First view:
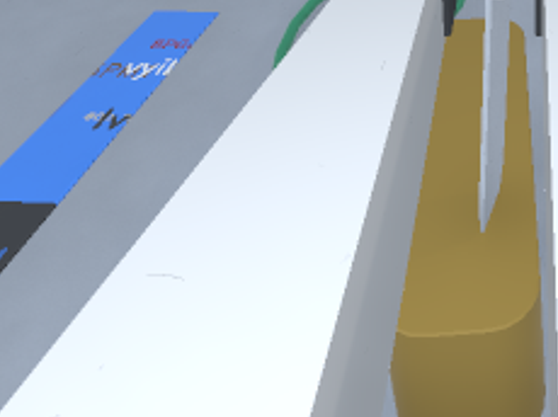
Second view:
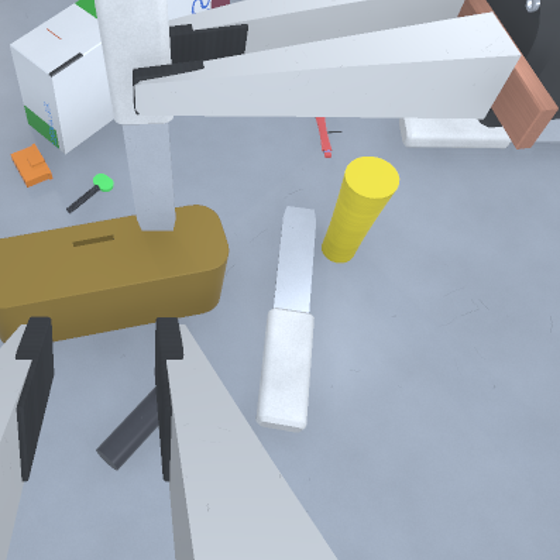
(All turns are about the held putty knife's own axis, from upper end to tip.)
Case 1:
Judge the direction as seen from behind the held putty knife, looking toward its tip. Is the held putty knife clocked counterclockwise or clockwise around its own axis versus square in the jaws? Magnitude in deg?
clockwise, 13.0°
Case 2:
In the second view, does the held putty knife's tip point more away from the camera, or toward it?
away
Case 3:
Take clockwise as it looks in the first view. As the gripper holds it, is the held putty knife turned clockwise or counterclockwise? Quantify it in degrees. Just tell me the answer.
clockwise, 13.0°
